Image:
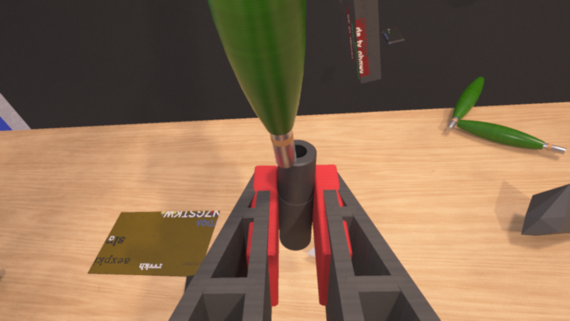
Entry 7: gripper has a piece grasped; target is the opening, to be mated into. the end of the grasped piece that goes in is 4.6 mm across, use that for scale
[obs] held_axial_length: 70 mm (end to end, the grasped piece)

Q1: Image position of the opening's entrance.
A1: [296, 151]

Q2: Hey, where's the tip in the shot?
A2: [286, 159]

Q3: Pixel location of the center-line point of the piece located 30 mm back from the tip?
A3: [266, 53]

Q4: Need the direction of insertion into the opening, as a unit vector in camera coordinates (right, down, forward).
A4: [0.01, 0.74, 0.68]

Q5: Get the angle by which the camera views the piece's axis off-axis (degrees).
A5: 34°

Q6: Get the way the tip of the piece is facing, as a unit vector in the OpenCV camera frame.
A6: [0.10, 0.54, 0.83]

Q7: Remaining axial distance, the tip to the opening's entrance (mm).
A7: 2.9 mm

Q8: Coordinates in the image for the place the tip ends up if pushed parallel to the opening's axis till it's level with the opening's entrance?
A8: [286, 169]

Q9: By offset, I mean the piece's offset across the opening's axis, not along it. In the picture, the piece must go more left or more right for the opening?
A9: More right

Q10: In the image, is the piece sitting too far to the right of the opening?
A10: No

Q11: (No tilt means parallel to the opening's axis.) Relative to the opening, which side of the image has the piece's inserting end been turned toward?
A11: Right

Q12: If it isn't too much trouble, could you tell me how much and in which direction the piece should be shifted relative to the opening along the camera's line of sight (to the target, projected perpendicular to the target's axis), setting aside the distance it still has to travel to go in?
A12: 6.2 mm away from the camera

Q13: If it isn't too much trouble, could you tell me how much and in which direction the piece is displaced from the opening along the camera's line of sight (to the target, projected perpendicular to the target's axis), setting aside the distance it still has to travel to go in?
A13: 6.2 mm toward the camera

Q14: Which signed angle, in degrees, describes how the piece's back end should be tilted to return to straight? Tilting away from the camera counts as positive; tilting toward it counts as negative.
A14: +14°
